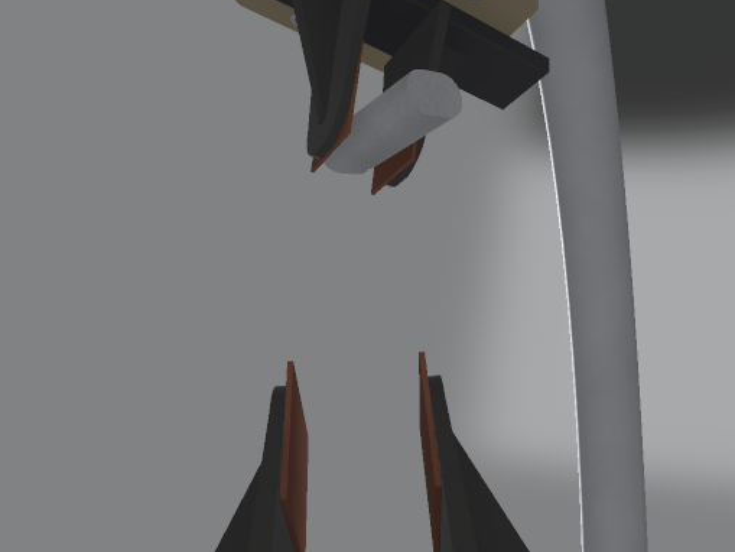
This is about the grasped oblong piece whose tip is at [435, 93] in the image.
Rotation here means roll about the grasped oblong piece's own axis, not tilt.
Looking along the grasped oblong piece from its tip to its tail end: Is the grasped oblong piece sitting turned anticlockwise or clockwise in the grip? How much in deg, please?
Anticlockwise, 20°
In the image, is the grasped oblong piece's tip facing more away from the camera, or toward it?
Toward
